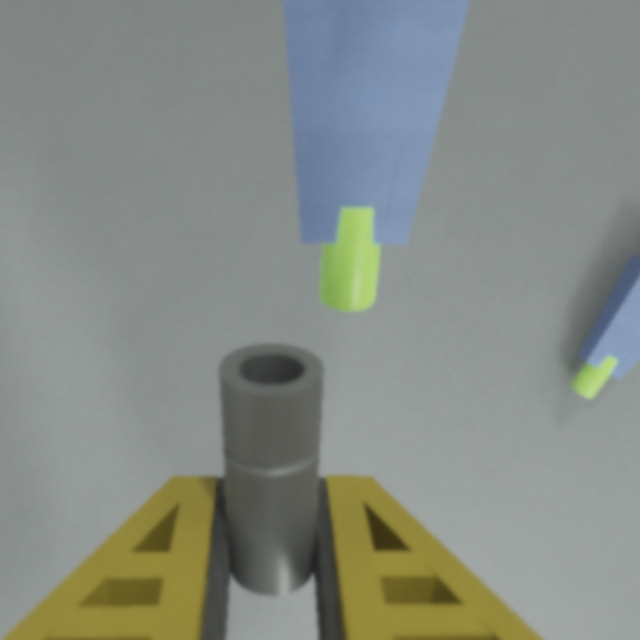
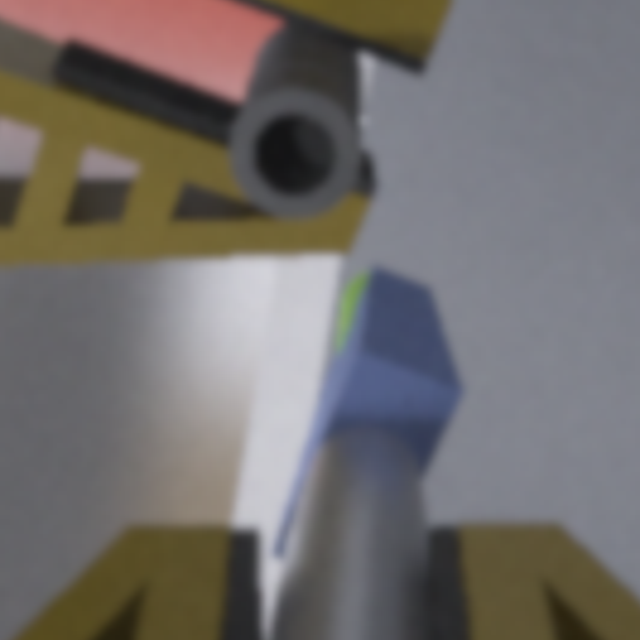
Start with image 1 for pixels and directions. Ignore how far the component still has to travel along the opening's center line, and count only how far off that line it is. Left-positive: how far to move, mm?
6.4 mm
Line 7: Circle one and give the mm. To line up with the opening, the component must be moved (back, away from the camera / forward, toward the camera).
Forward, toward the camera, 9.3 mm
